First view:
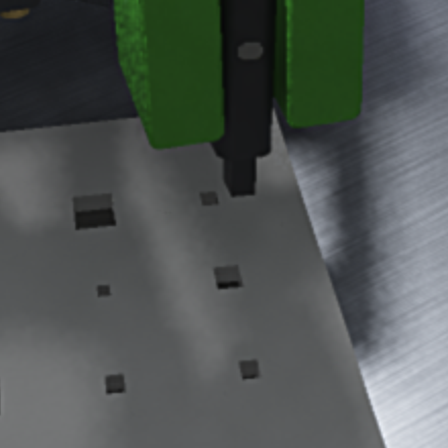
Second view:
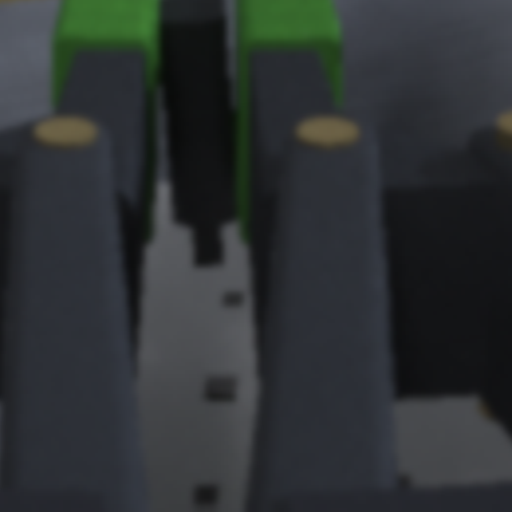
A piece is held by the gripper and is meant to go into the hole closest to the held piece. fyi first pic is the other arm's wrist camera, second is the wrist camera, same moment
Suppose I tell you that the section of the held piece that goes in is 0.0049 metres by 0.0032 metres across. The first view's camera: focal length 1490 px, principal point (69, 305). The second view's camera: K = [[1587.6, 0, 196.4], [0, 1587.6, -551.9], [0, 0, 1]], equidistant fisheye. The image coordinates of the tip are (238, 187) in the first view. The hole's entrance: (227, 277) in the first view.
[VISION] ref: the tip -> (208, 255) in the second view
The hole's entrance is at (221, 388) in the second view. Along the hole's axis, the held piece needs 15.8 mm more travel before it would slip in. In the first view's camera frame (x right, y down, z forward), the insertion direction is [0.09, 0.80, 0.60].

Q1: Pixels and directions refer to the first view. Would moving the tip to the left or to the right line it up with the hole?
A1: left
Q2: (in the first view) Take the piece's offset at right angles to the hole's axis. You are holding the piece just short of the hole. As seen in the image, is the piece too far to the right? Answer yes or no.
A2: Yes
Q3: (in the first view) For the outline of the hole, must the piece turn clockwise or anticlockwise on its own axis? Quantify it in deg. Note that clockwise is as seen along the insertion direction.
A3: clockwise, 5.0 degrees
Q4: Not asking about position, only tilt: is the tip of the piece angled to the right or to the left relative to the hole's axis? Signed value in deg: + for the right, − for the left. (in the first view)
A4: -2.8
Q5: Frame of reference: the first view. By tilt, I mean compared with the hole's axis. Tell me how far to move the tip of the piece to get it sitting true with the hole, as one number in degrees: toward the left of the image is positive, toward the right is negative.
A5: -2.8°
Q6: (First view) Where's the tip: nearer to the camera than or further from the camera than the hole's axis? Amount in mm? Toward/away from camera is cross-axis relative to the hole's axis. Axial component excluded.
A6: nearer, 2.3 mm
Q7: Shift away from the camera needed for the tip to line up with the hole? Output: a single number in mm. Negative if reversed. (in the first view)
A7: 2.3
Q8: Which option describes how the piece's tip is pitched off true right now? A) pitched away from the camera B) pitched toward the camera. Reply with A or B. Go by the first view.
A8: B
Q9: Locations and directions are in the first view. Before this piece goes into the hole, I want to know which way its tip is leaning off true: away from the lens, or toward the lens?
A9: Toward the lens
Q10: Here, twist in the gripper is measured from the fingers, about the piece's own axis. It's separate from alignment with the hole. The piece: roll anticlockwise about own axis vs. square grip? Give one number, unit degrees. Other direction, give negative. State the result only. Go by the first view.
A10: 0.1
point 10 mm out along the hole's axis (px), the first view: (225, 215)
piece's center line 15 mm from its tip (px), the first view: (241, 79)
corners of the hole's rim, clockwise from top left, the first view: (212, 267), (237, 264), (243, 287), (217, 289)
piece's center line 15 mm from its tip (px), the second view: (200, 135)
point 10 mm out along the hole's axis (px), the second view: (221, 313)
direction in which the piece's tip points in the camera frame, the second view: [0.06, 1.00, 0.06]
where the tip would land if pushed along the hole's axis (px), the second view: (208, 375)
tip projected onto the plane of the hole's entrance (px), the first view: (241, 286)
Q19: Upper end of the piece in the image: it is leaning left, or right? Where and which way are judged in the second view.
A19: left
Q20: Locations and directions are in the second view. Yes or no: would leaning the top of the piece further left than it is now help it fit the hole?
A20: no
